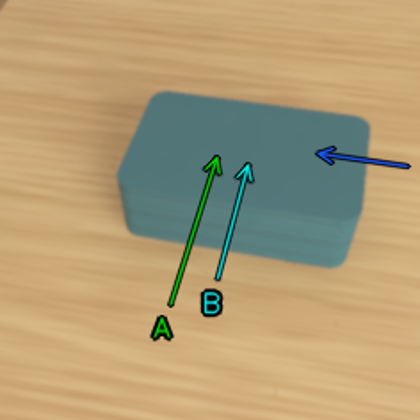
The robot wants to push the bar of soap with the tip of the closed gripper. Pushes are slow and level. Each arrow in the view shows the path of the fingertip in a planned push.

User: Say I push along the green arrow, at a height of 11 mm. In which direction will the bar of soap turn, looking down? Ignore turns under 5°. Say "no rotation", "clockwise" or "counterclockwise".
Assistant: clockwise
